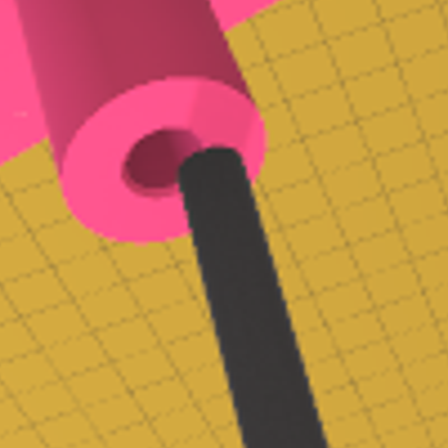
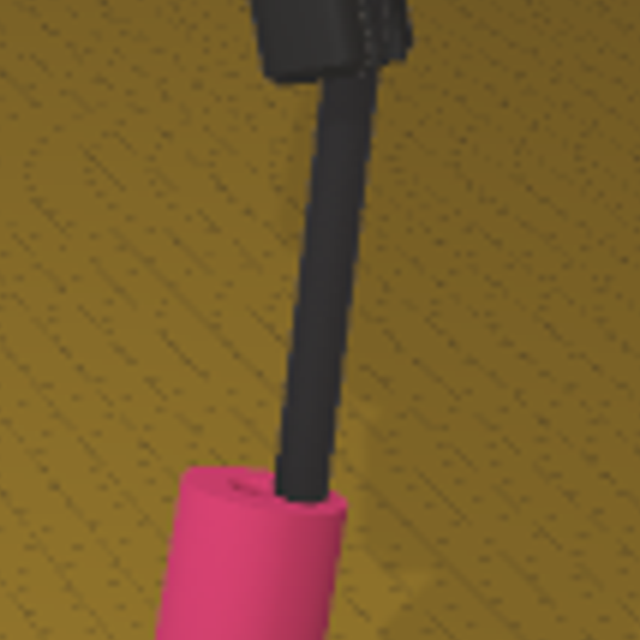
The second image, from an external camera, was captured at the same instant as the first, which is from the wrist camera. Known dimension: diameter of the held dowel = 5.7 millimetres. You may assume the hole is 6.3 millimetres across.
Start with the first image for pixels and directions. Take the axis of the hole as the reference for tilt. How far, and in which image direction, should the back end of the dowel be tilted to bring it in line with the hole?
4° to the right
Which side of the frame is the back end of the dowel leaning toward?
Left
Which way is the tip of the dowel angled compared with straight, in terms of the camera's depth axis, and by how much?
Toward the camera, 8°
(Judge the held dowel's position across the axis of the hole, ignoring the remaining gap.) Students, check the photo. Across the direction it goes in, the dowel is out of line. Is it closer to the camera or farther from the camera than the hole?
Farther
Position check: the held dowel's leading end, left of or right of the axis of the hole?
Right
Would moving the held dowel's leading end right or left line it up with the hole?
Left
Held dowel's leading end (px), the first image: (210, 169)
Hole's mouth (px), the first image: (166, 162)
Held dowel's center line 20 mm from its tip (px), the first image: (268, 383)
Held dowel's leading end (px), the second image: (300, 493)
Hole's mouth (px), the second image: (265, 489)
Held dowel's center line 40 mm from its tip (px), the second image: (346, 115)
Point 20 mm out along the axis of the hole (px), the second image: (297, 296)
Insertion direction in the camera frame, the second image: [-0.16, 0.98, 0.07]
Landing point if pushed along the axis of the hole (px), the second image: (299, 498)
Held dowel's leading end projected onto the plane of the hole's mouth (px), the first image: (208, 165)
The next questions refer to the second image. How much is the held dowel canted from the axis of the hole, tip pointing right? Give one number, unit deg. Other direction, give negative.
3
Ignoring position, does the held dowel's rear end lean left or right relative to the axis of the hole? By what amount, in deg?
Left, 3°
